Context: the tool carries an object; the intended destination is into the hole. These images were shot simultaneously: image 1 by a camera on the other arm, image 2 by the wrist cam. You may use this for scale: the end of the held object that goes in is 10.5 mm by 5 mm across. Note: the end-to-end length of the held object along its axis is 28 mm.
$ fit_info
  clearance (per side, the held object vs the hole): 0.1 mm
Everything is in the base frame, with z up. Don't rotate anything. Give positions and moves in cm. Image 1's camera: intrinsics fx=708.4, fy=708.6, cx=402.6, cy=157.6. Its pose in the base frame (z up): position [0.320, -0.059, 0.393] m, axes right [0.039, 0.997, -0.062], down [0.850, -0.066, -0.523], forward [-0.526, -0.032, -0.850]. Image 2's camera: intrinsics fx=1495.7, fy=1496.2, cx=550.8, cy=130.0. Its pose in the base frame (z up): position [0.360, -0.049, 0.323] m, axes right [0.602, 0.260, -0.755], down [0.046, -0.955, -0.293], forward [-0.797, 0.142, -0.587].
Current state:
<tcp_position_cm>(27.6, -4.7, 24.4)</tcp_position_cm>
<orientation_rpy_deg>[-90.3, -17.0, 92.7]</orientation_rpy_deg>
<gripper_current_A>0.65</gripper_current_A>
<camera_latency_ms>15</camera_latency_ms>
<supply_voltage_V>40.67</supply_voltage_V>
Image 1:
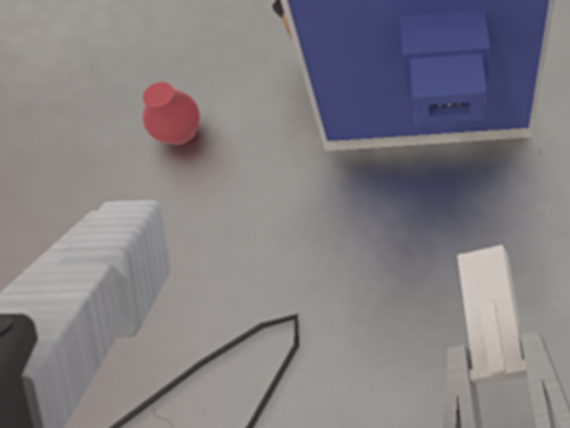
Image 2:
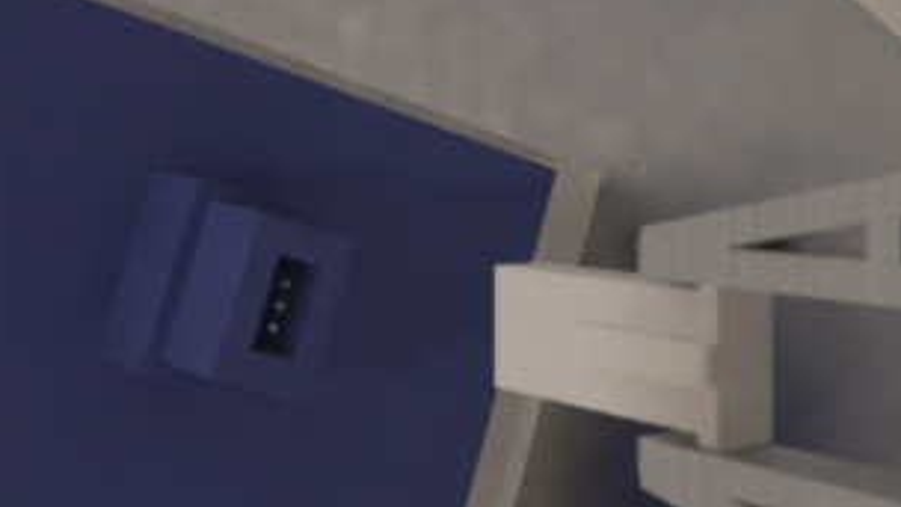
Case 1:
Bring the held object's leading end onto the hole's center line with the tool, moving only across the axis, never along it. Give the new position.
(27.6, -5.2, 24.4)
